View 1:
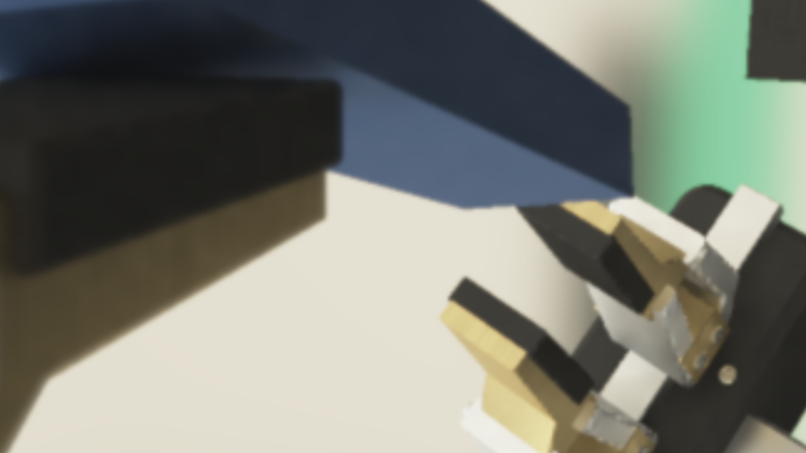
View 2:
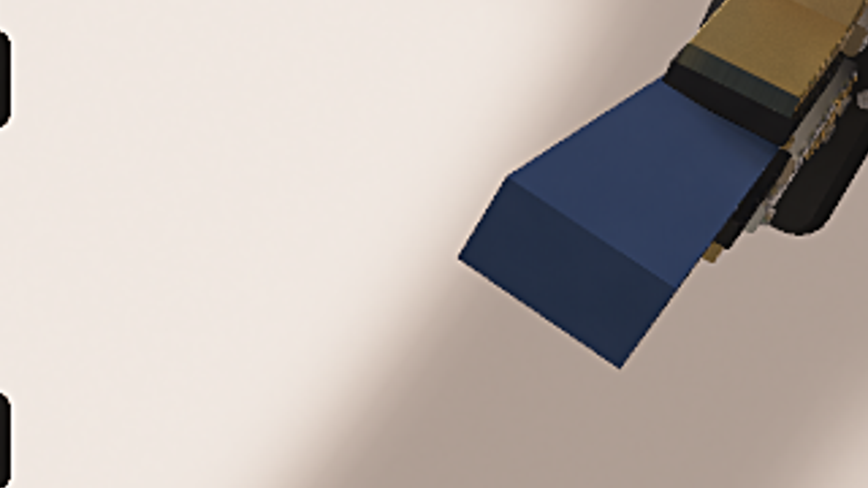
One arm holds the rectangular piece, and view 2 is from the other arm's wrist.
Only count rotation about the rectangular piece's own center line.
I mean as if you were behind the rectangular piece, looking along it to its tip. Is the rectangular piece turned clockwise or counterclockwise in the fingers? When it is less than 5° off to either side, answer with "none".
counterclockwise
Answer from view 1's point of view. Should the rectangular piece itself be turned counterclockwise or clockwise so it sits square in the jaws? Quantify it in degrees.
6° clockwise
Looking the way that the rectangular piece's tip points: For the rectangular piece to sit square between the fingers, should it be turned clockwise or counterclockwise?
clockwise
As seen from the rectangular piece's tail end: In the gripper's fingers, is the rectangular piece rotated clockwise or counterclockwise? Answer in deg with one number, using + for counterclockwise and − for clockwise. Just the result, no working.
6
